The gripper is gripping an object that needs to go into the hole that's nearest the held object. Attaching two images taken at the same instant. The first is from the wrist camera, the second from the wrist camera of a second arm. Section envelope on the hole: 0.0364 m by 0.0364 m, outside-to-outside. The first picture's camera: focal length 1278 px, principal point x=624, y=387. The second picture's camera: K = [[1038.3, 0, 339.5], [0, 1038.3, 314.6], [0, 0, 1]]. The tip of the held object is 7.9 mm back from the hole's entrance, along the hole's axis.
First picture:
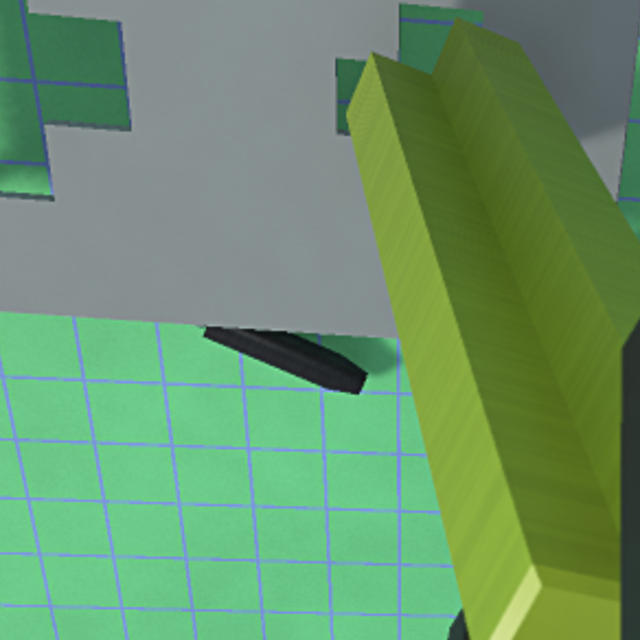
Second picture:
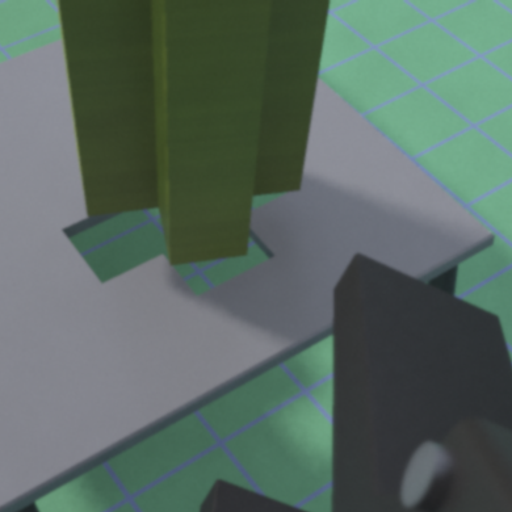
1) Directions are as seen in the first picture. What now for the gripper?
Tilt the object's tail end 11 degrees left and 2 degrees farther from the camera, pivoting on its tip. Turn it 21 degrees counterclockwise, as seen from its tail end. Shift the object 2.1 mm left and 1.9 mm farther from the camera. Then slide it straight in.
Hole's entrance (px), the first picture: x=437, y=106
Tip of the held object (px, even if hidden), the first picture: x=448, y=115
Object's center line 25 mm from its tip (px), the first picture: x=471, y=172
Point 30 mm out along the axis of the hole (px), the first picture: x=426, y=175
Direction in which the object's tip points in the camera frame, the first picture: [-0.26, -0.54, 0.80]
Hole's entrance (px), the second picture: x=179, y=209
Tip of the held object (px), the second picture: x=189, y=178
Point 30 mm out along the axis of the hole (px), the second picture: x=153, y=62
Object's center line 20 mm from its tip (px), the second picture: x=190, y=92
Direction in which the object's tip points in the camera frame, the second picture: [-0.13, 0.50, 0.85]
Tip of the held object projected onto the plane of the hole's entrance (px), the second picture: x=195, y=213
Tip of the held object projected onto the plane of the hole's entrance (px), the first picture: x=450, y=98

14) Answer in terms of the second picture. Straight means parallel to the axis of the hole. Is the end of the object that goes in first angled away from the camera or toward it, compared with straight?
away

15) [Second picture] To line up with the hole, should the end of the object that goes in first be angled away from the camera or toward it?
toward

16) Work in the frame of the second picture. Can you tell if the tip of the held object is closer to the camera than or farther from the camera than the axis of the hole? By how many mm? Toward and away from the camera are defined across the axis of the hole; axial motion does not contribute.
1.4 mm closer

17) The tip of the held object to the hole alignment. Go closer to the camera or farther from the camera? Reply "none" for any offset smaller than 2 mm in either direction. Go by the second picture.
none
